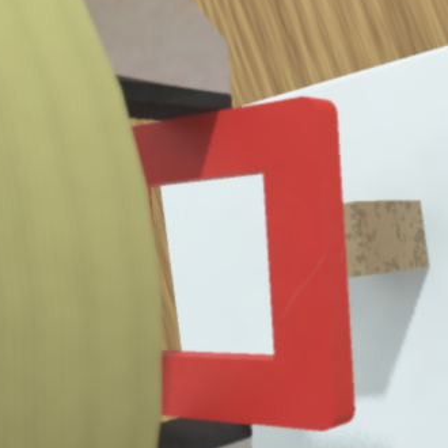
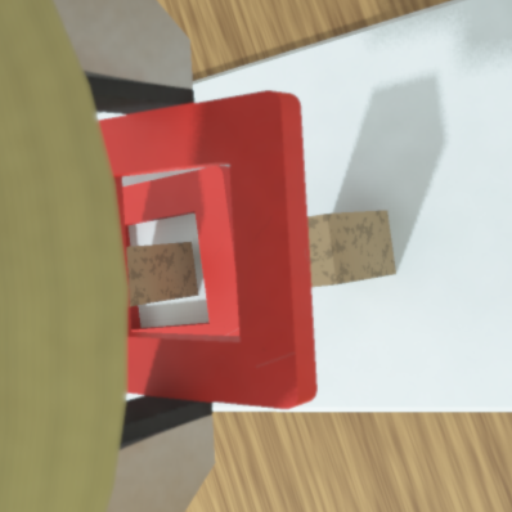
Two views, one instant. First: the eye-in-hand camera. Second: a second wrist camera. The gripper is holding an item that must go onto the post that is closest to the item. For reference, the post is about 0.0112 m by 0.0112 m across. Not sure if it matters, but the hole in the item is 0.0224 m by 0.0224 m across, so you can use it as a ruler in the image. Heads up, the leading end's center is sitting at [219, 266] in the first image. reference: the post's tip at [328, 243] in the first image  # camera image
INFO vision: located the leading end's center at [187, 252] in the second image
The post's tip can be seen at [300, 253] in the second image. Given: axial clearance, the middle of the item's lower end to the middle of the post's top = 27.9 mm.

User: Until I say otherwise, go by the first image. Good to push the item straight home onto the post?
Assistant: Not yet. Roll the item 5.1 degrees anticlockwise, as seen from its back end. Then guide it straight on.
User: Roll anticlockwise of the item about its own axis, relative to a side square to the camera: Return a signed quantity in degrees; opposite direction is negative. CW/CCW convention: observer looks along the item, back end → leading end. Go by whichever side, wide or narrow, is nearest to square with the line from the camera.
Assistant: -2.6
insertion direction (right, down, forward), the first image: [0.66, -0.05, 0.75]
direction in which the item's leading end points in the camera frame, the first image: [0.66, -0.05, 0.75]
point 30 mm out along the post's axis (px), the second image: [183, 266]
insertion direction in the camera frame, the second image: [0.66, -0.05, 0.75]
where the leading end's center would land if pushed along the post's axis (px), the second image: [295, 241]
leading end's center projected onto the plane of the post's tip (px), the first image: [333, 255]
